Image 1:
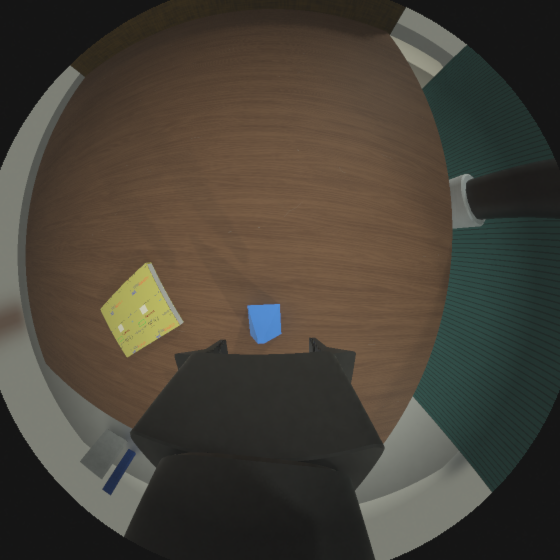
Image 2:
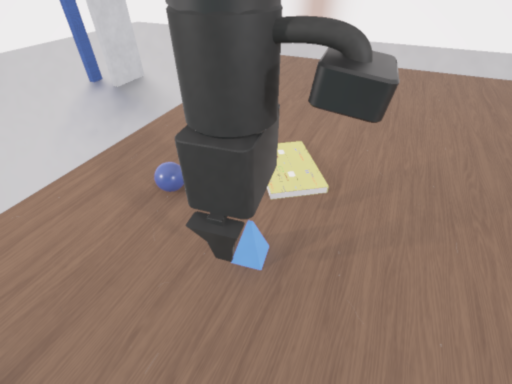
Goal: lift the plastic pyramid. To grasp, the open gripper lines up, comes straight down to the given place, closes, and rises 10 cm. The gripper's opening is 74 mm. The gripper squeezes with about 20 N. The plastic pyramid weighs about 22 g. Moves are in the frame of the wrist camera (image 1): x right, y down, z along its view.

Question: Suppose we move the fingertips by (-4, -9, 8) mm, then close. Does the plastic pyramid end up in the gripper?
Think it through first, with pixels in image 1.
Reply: Open fingertips: (224, 335) and (303, 334)
Their height above the table: 35 mm
Way in: clear.
The fingers overlap it by 17 mm from their tips.
Width at the pads: 13 mm
Once gripped, the pads press on it about 15° from head-on.
Weight: about 22 g
Center of mass: (263, 325), 1 mm horizontally from the middle of where it's gripped
The pads can hold that.
Answer: Yes
